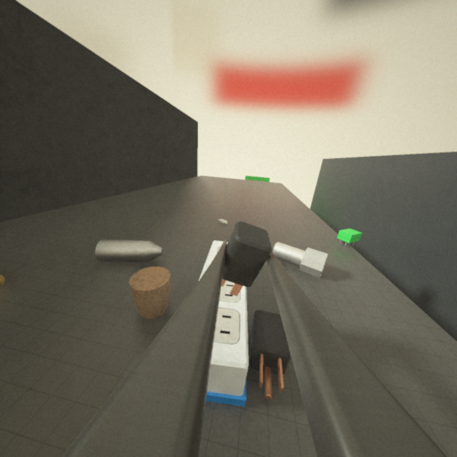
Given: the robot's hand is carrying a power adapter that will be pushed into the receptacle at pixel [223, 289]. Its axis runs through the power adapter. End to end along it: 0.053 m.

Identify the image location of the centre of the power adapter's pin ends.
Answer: (227, 286)
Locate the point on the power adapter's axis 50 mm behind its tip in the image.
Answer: (251, 237)
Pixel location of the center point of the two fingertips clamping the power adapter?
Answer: (245, 244)
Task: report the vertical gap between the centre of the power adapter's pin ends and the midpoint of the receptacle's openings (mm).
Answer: 14.6 mm
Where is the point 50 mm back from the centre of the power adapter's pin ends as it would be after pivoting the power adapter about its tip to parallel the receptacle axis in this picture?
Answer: (233, 229)
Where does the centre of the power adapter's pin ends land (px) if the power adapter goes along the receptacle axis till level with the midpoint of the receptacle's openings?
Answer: (226, 300)
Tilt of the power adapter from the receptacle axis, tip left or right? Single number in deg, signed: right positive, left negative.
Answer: -15.0
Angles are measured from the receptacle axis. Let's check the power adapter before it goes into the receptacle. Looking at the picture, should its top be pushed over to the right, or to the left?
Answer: Left
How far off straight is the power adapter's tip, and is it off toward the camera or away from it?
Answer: 6.9°, away from the camera
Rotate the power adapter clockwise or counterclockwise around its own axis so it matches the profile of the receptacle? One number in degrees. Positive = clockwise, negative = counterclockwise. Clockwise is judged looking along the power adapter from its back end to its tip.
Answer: 1.4
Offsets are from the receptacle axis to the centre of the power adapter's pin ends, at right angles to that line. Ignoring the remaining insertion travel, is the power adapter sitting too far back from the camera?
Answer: No.
